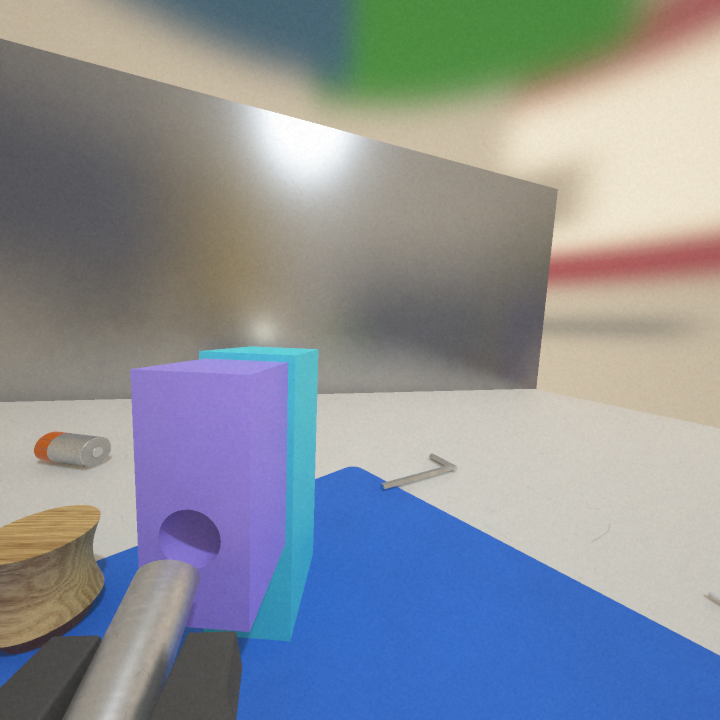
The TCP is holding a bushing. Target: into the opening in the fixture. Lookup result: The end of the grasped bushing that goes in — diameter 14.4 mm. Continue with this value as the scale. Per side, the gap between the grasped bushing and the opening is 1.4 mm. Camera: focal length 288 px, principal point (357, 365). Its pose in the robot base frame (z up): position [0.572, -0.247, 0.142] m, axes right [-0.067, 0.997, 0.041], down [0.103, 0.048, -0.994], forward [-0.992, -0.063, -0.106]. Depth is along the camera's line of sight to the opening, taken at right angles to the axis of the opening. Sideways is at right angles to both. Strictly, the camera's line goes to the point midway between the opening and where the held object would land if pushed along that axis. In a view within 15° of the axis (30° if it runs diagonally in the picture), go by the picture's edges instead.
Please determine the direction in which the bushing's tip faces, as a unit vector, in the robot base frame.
[-0.92, -0.22, 0.33]
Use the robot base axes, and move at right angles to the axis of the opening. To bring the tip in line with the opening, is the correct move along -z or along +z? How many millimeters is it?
4 mm +z
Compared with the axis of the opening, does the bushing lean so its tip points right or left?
Left
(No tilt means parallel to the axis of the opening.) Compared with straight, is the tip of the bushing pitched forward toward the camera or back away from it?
The tip is pitched forward toward the camera.
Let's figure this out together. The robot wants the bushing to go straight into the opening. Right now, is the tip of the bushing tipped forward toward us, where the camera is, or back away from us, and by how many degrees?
Forward toward us, 9 degrees.
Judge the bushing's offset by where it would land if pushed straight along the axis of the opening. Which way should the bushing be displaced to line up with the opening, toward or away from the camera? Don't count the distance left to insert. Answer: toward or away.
toward
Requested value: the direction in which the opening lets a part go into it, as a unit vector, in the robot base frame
[-1.00, -0.03, 0.00]
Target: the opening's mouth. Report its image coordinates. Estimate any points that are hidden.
(189, 539)
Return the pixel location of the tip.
(168, 577)
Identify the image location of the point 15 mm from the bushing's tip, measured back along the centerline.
(135, 660)
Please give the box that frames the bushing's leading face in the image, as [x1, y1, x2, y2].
[135, 559, 200, 594]
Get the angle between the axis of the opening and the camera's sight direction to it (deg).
46
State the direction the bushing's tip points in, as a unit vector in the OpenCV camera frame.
[-0.14, -0.43, 0.89]
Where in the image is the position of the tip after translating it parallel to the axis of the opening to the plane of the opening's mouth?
(187, 554)
